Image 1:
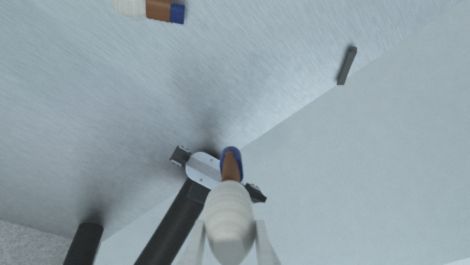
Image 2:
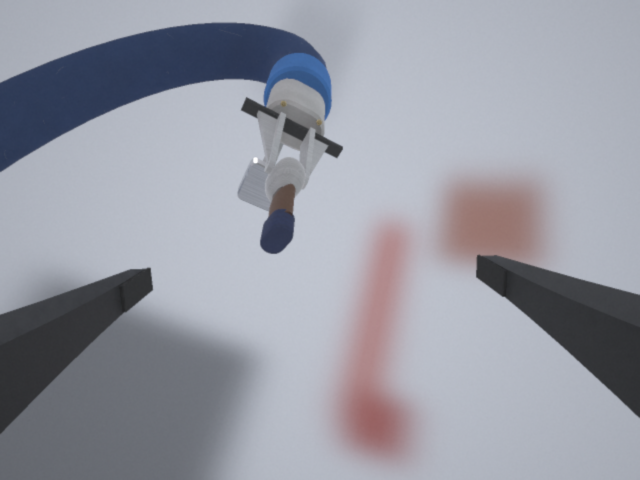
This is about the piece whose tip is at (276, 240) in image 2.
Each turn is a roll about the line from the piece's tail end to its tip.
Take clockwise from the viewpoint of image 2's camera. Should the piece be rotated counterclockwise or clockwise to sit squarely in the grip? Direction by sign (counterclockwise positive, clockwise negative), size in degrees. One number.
9

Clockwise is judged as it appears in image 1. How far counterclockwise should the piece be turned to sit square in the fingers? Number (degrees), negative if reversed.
-9

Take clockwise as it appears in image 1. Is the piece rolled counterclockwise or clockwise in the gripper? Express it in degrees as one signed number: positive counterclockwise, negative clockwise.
9
